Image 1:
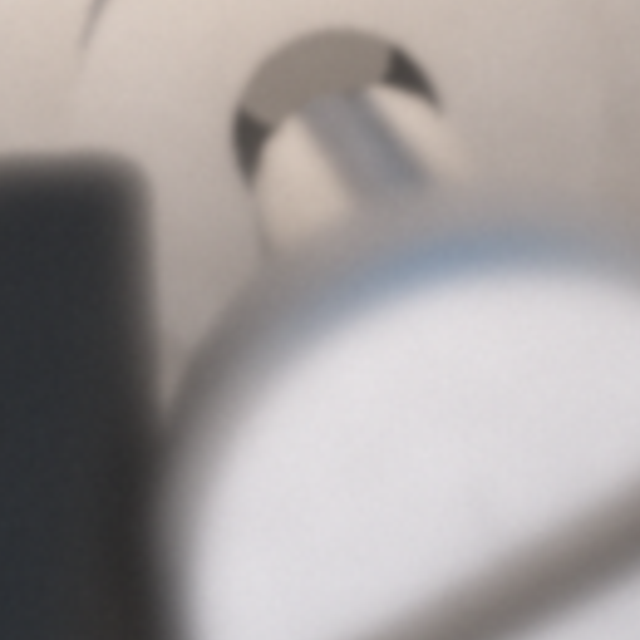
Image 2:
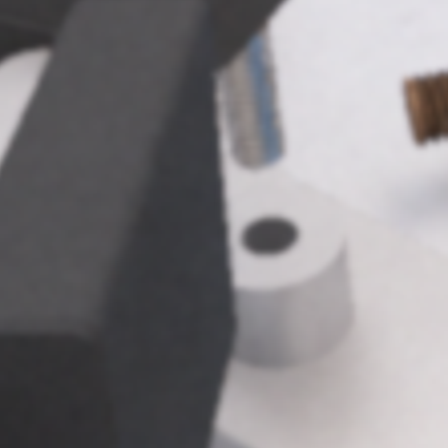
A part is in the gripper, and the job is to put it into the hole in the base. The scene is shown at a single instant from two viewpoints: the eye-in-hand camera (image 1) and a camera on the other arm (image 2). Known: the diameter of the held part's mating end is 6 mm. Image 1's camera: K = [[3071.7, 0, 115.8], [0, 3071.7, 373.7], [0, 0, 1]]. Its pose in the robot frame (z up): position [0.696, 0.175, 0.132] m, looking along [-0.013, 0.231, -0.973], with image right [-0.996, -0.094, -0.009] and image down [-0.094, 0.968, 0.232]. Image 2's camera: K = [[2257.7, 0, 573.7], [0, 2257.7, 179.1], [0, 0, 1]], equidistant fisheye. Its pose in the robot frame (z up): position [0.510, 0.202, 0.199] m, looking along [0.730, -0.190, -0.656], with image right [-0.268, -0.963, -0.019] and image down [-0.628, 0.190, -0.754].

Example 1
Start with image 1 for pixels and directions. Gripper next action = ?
It's lined up and straight, so guide it straight in.
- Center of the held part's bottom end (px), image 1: (363, 194)
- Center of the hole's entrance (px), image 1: (338, 133)
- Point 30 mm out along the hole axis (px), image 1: (425, 355)
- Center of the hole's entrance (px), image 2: (269, 236)
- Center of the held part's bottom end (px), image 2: (258, 153)
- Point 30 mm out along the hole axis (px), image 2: (237, 8)
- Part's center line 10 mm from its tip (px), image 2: (247, 77)
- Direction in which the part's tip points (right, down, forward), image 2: [0.02, 0.75, 0.66]
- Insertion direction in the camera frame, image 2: [0.02, 0.75, 0.66]
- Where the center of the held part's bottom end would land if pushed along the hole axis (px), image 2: (270, 235)
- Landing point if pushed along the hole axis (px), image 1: (337, 129)
